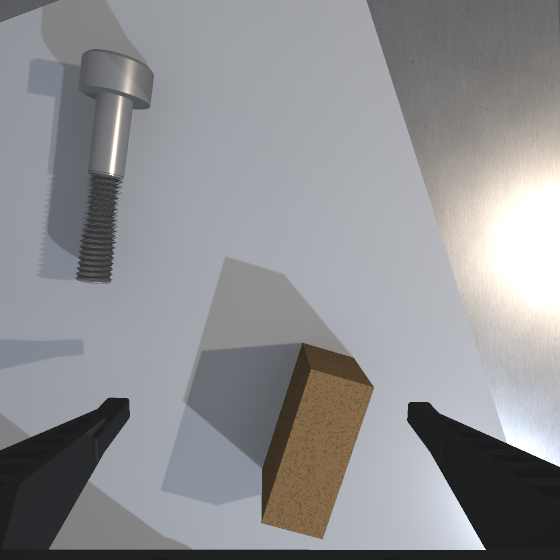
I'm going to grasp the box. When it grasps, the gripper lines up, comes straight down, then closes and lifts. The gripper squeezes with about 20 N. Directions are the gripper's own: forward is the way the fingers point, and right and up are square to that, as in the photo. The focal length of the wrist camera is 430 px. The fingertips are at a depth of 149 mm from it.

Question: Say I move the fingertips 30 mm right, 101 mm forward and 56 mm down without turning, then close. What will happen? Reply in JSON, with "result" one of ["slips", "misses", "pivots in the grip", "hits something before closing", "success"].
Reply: {"result": "success"}

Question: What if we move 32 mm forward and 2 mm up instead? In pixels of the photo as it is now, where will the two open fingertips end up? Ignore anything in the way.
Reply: (154, 372) and (382, 376)

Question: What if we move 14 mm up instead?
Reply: (129, 369) and (409, 374)

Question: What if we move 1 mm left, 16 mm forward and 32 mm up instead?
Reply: (139, 307) and (396, 312)

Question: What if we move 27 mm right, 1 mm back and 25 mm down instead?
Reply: (209, 478) and (479, 480)

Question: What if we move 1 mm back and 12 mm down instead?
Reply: (128, 444) and (404, 446)

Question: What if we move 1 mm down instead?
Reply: (129, 412) and (406, 415)

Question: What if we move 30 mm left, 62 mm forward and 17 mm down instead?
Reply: (107, 389) and (303, 392)

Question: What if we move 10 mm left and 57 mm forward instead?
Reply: (146, 358) and (347, 362)
